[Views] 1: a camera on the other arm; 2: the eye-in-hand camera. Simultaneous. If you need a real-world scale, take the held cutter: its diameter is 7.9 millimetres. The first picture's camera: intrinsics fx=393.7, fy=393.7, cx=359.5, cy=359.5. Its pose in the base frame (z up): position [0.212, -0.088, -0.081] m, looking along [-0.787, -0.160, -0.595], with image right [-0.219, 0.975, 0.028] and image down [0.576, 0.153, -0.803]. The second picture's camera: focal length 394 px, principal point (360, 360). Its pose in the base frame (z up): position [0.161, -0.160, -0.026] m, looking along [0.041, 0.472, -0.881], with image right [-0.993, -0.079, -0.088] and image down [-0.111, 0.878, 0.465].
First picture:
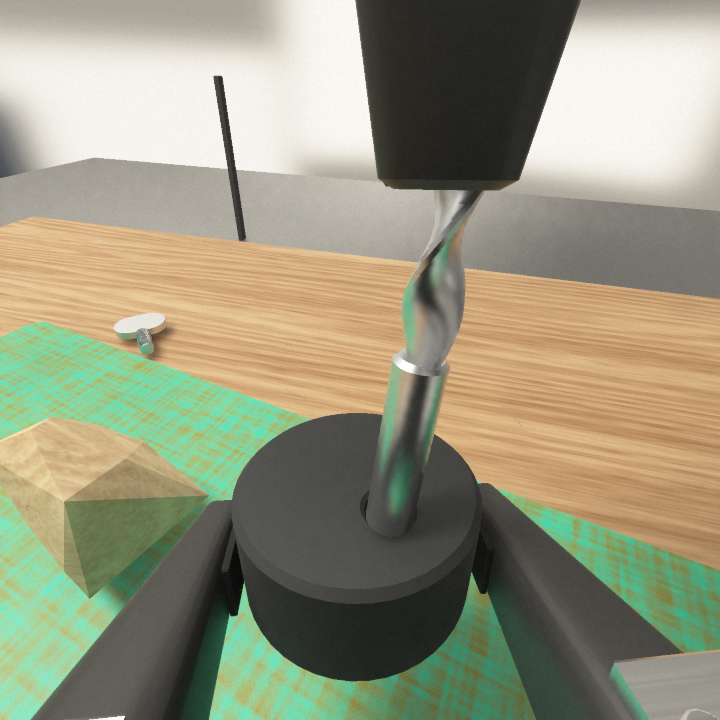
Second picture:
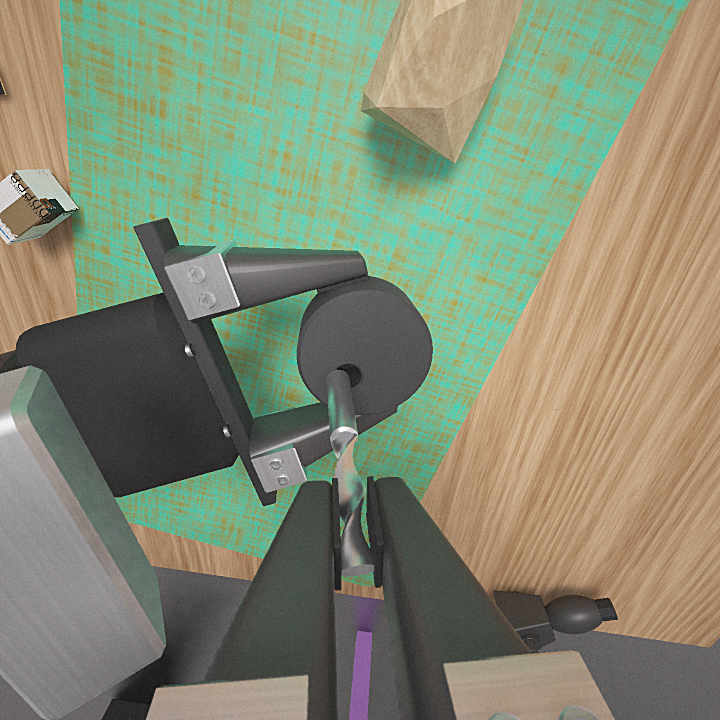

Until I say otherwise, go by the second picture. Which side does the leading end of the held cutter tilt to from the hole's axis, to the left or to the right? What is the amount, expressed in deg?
1.1° left

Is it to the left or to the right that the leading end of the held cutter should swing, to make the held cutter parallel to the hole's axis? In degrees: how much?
1.1° right

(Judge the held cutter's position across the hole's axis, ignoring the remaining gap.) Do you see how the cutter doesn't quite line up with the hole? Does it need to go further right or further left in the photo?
It needs to go further right.

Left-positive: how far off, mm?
3.5 mm

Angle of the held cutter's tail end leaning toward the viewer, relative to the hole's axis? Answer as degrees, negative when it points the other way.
-6.5

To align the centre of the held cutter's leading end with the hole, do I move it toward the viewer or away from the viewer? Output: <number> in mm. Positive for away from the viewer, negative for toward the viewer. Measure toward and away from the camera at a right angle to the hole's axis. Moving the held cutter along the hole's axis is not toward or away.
0.5

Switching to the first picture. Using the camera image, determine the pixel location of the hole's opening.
(391, 506)

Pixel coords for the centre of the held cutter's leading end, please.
(388, 520)

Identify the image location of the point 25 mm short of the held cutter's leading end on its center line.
(414, 394)

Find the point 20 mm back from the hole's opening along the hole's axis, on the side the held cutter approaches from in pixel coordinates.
(395, 412)

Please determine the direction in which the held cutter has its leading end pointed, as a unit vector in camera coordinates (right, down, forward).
[-0.12, 0.89, 0.43]

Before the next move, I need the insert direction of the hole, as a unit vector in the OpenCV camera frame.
[0.00, 0.89, 0.45]

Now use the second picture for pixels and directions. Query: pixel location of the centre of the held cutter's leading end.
(337, 378)

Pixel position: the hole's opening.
(348, 377)

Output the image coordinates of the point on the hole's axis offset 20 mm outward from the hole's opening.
(351, 408)

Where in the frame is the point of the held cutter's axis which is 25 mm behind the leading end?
(342, 425)

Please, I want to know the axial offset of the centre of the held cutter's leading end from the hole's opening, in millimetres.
0.5

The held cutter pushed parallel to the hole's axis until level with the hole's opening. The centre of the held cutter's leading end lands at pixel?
(337, 377)

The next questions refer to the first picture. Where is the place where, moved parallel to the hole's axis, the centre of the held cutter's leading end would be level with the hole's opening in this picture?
(388, 522)

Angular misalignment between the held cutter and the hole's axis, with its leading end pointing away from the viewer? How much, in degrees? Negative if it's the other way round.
-1.3

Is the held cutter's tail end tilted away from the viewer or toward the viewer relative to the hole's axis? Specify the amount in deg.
1.3° away
